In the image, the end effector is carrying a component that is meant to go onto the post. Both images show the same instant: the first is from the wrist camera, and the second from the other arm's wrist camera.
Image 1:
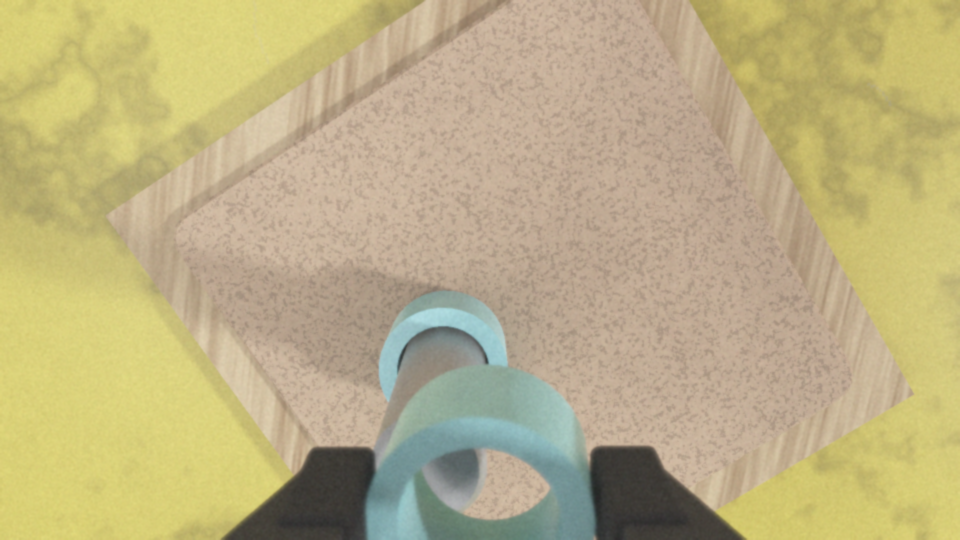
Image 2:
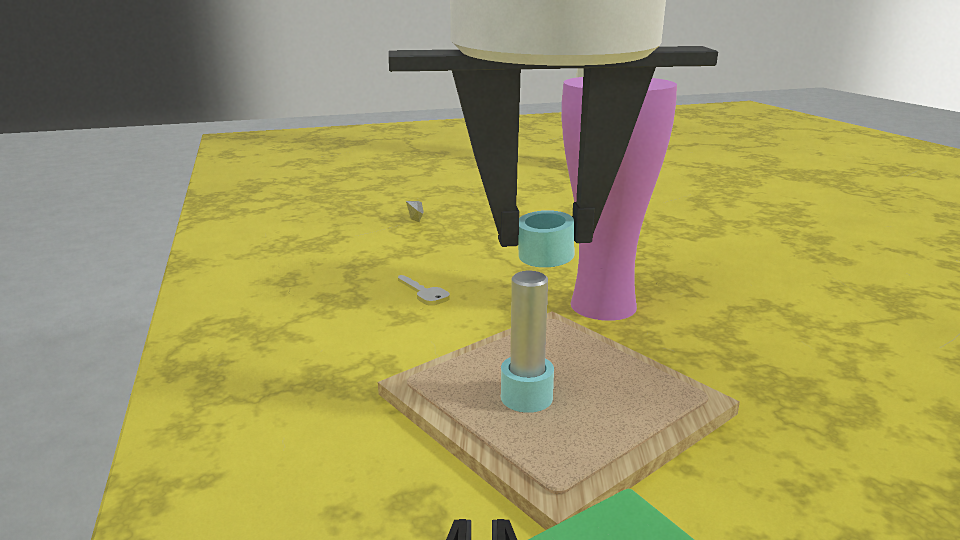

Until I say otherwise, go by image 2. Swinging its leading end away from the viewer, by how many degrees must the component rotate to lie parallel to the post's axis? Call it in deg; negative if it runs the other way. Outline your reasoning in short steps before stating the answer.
If it were straight, the component would be seen about 68° from end-on
It's seen about 64° from end-on
Its rear end leans 68 - 64 = 4° toward the viewer, so its leading end points away from the viewer
Answer: -4

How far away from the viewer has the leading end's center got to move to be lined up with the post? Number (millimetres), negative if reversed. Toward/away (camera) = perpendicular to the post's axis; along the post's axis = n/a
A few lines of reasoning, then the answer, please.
Image 2: leading end at (546, 255), post at (529, 276)
Image 1: leading end at (489, 456), post at (428, 470)
Let g be the gap along the axis, d the offset away from image 2's camera, and s the offset to the right in image 2
s ≈ 7.1 mm
In image 2 it looks 9.9 mm out along the axis: 0.92 g + 0.4 d - 0.01 s = 9.9
In image 1 it looks -2.9 mm out along the axis: 0.41 g - 0.91 d + 0.05 s = -2.9
Solving: g = 7.8 mm, d = 7.1 mm
Answer: -7.1

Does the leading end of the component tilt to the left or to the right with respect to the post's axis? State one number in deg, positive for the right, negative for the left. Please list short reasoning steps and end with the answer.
Leading end at (546, 255)
10 mm back along its center line: (545, 235)
If it were straight, that would be at (547, 234)
The difference has a component of 1.4 px to the left
At about 2.24 px/mm, that's 1.4 / 2.24 = 0.6 mm
Its rear end leans asin(0.6 / 10) = 3° that way, so its leading end points to the right
Answer: 3

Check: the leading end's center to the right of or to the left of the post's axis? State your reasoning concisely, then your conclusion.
Leading end at (546, 255), post at (529, 276)
Gap along the axis ≈ 7.8 mm
Pushed straight on, it lands at (545, 271)
Its miss has a component of 15.7 px to the right
Scale that way ≈ 2.21 px/mm
Offset = 15.7 / 2.21 = 7.1 mm
Answer: Right

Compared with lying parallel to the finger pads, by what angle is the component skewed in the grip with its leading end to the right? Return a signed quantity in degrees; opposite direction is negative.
4
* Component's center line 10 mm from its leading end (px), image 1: (483, 493)
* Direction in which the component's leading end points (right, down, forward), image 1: [0.07, -0.23, 0.97]
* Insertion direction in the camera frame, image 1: [-0.01, -0.18, 0.98]
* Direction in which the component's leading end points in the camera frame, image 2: [0.07, 0.90, 0.43]
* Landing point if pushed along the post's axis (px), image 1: (488, 433)
